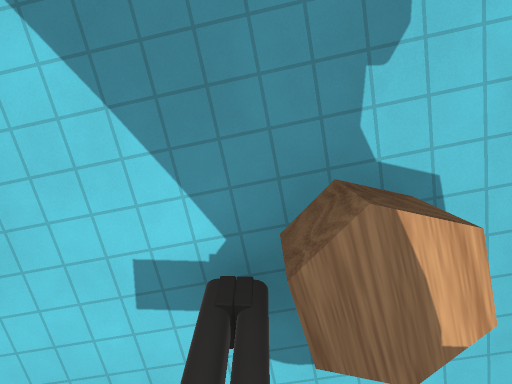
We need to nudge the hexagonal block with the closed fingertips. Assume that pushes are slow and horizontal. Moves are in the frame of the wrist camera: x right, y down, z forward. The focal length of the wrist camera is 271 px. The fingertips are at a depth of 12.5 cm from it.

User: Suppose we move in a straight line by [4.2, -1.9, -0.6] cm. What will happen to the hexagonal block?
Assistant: It slides, and turns clockwise by about 5° (seen from above).

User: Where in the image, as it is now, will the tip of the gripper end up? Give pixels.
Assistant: [330, 258]

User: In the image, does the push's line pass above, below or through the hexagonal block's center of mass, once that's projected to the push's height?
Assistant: Above it

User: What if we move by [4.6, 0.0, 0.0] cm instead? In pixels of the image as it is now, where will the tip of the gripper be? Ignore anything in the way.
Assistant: [336, 297]

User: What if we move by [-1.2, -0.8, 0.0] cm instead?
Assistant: [212, 280]

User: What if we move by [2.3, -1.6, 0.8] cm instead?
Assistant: [284, 258]

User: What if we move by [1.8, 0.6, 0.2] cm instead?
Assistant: [275, 309]
